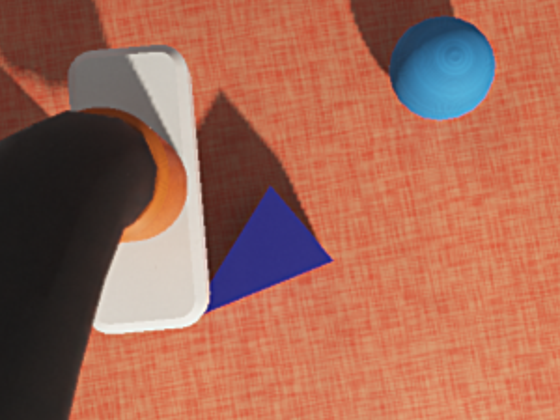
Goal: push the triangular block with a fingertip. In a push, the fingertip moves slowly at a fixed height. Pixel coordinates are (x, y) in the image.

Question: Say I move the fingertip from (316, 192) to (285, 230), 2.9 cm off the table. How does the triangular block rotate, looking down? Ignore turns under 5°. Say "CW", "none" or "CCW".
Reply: none
